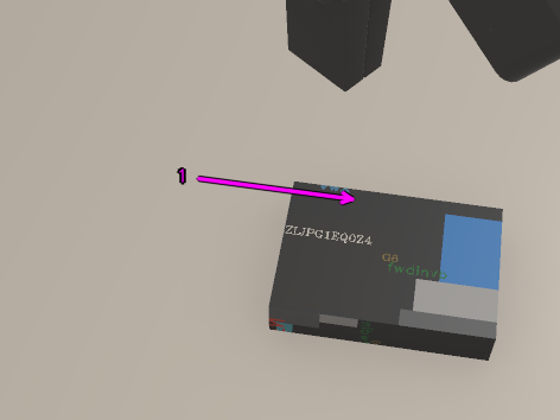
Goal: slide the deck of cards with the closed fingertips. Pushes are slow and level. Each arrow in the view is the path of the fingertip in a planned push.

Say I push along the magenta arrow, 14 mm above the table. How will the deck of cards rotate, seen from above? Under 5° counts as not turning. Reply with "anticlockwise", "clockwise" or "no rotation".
clockwise
